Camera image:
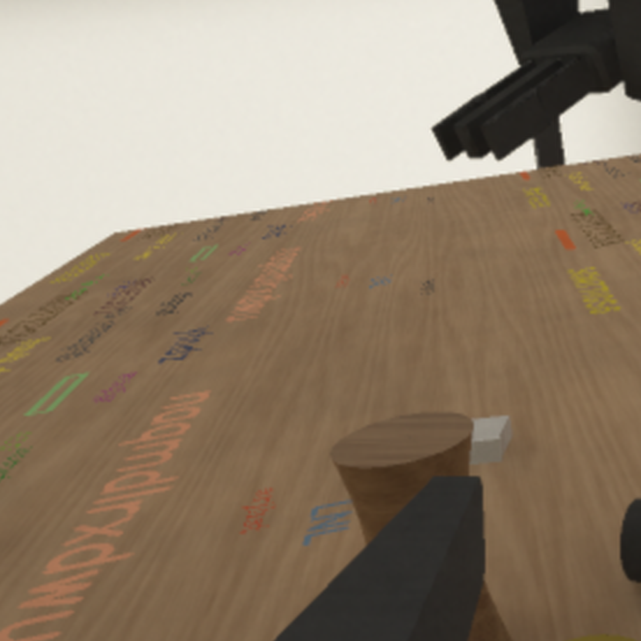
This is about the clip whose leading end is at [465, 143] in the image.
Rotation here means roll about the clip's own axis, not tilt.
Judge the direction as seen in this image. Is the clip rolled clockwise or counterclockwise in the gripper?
counterclockwise
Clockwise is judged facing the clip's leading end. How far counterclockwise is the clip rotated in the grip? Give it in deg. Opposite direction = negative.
16.6
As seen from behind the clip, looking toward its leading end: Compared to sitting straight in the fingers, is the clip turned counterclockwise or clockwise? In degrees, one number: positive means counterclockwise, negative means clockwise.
-16.6
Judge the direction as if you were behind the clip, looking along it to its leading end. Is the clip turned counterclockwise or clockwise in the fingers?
clockwise
